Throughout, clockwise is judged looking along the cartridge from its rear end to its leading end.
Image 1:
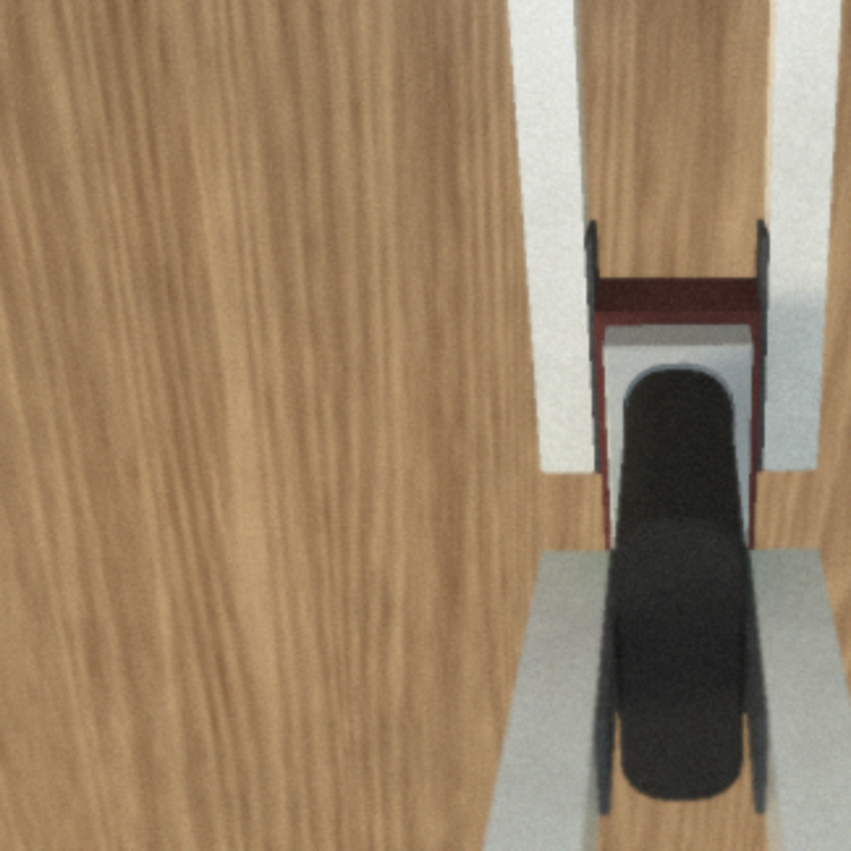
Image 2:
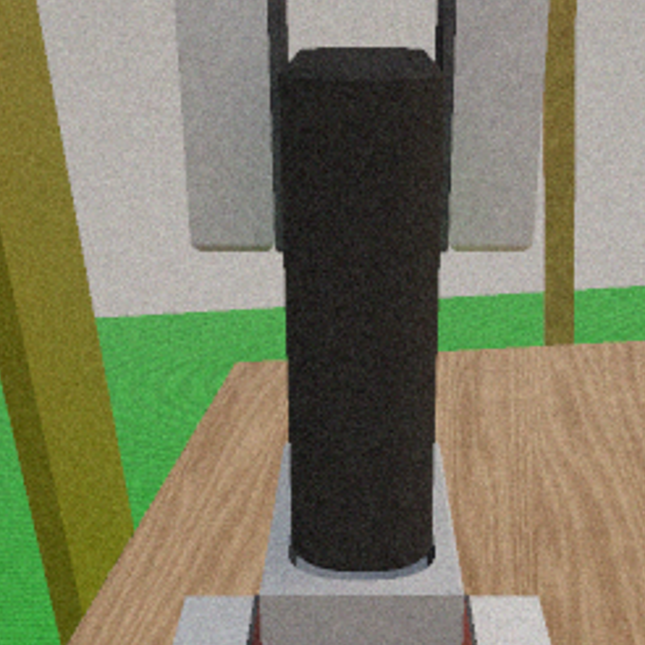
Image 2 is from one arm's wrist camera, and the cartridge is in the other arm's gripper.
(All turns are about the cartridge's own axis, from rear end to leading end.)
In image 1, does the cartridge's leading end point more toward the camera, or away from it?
Away
